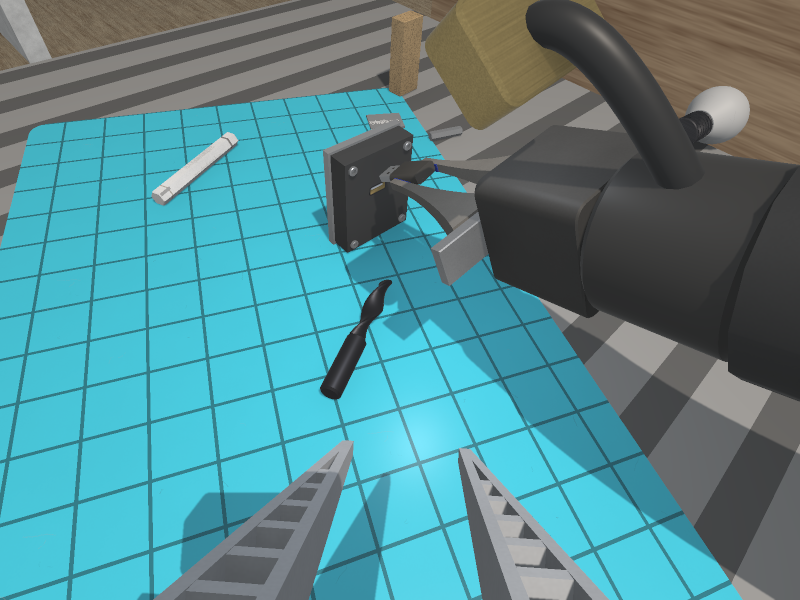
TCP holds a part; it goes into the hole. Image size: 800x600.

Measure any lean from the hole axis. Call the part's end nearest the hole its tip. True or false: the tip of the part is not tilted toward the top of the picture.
True
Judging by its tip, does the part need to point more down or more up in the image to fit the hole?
up
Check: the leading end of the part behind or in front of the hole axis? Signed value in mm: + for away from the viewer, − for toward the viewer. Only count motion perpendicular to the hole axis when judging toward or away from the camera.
-10.9
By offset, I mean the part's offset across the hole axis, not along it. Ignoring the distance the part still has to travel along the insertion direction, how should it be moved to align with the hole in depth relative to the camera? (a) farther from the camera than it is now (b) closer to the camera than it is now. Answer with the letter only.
a
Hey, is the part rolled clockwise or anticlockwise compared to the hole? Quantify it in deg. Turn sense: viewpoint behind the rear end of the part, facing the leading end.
9° anticlockwise
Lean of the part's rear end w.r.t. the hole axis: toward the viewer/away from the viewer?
toward
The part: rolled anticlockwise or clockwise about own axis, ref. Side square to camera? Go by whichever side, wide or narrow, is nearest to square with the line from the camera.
anticlockwise
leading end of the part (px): (386, 174)
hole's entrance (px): (377, 188)
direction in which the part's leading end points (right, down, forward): [-0.69, -0.14, 0.71]
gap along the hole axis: 7.2 mm
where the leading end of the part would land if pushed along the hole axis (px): (378, 168)
